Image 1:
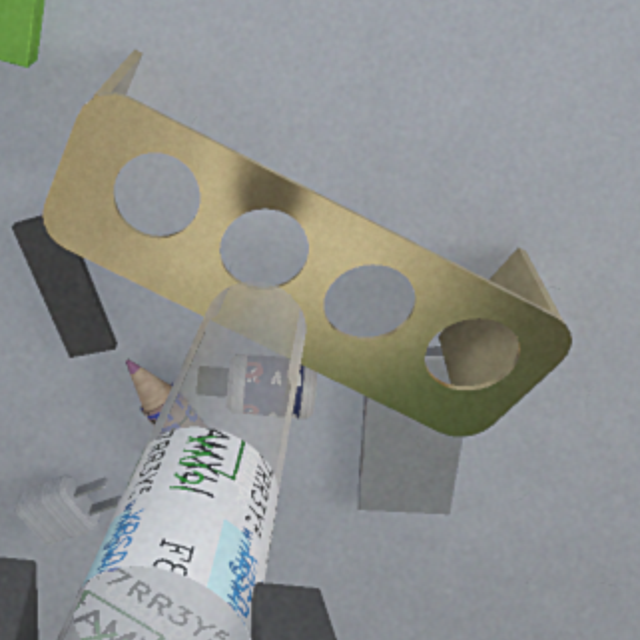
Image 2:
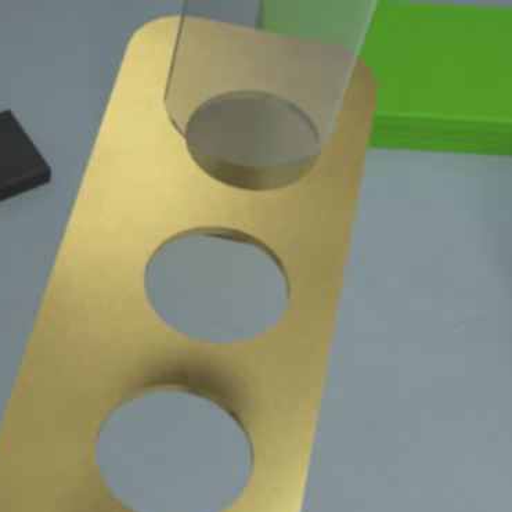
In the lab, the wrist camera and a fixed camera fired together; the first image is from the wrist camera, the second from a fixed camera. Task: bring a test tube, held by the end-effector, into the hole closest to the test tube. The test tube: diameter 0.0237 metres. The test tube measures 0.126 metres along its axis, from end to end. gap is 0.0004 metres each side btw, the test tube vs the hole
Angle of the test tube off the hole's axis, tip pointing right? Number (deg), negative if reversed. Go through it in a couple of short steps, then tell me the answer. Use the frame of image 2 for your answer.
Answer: Tip at (246, 114)
10 mm back along its center line: (262, 56)
If it were straight, that would be at (257, 60)
The difference has a component of 4.5 px right
At about 7.54 px/mm, that's 4.5 / 7.54 = 0.6 mm
Its back end leans asin(0.6 / 10) = 3° that way, so its tip points left
Final answer: -3

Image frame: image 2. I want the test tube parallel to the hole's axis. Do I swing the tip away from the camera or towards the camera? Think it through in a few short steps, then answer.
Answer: If it were straight, the test tube would be seen about 45° from end-on
It's seen about 52° from end-on
Its back end leans 52 - 45 = 7° away from the camera, so its tip points towards the camera
Final answer: Away
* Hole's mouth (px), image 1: (263, 251)
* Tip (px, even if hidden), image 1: (254, 326)
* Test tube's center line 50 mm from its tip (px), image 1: (218, 444)
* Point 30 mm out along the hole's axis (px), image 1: (257, 304)
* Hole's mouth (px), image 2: (216, 282)
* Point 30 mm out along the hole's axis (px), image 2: (242, 158)
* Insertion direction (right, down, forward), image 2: [-0.02, 0.52, 0.86]
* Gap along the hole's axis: 39.2 mm
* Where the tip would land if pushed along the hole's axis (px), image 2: (211, 283)
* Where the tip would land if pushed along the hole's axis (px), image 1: (263, 254)

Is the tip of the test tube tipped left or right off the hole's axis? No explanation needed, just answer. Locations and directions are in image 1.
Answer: Right

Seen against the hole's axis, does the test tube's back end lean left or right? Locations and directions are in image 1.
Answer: Left

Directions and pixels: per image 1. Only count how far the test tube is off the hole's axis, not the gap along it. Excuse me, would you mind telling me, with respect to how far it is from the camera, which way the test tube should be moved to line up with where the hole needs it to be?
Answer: Nearer the camera

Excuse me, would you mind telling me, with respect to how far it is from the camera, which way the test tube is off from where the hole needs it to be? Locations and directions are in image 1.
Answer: Too far from the camera
